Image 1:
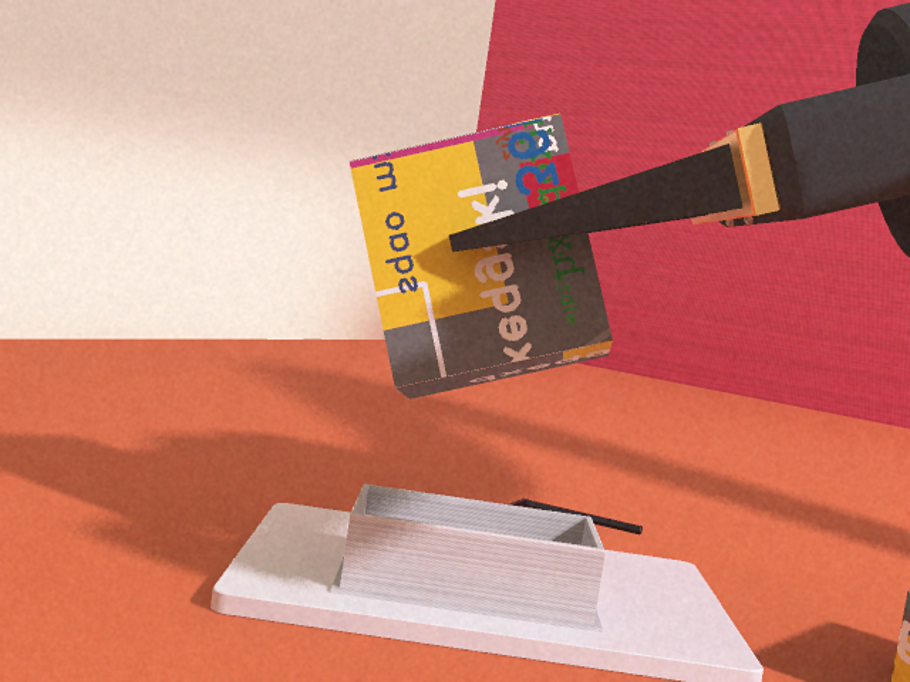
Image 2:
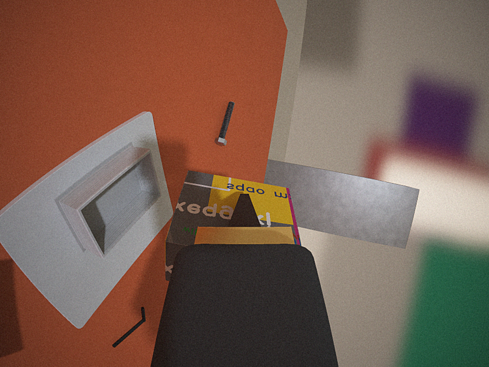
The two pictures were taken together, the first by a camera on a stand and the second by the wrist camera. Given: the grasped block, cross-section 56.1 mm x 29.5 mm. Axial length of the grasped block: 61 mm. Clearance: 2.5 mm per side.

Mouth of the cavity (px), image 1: (477, 514)
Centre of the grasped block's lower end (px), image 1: (506, 371)
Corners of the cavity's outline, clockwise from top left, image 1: (369, 485), (585, 517), (597, 547), (357, 512)
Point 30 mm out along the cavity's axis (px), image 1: (494, 404)
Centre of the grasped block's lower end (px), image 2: (176, 221)
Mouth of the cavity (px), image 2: (126, 201)
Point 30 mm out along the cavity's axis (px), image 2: (165, 214)
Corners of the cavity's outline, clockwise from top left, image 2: (80, 210), (149, 152), (160, 195), (104, 255)
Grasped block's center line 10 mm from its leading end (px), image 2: (195, 224)
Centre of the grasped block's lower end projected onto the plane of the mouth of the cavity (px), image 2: (124, 204)
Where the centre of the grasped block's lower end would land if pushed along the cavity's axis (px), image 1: (484, 515)
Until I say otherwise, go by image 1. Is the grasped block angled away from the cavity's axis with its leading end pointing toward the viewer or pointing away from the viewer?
Toward
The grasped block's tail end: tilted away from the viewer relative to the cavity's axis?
Yes
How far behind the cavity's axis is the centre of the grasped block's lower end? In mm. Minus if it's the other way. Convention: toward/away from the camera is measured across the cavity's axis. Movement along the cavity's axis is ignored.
1
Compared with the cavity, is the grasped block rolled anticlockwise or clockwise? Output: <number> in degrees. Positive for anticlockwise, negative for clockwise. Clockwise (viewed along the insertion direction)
-4
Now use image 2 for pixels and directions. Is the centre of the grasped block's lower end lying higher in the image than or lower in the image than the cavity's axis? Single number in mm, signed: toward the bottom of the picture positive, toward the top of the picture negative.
2
